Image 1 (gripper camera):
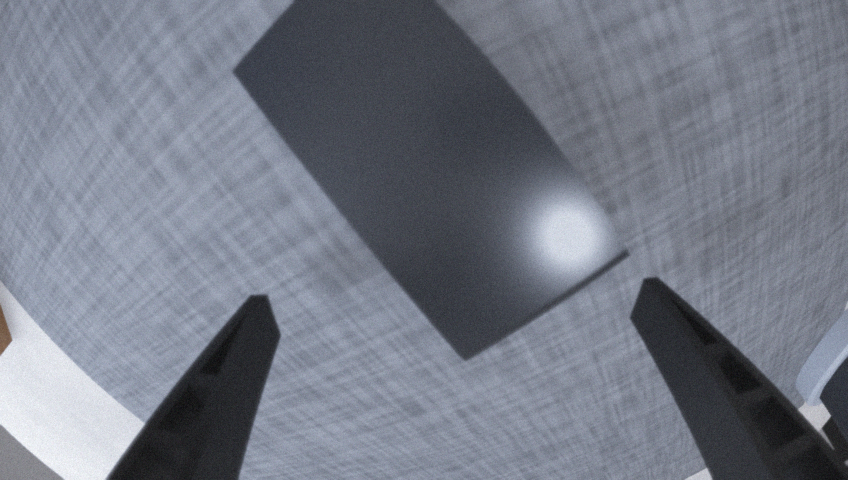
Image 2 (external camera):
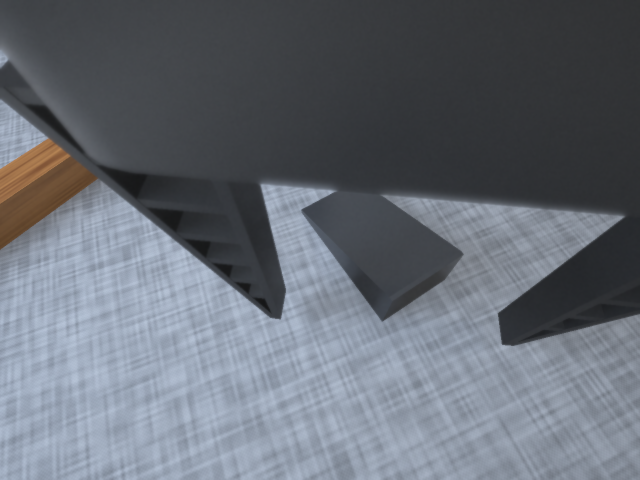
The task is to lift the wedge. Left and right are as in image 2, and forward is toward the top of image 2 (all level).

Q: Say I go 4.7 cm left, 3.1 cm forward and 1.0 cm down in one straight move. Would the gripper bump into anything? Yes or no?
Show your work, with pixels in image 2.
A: Path of the gripper's tip: [389, 316] to [288, 262]
Height above the table: 1.2 cm to 0.3 cm
After 2.9 cm, a finger hits the wedge at [448, 264].
Answer: Yes
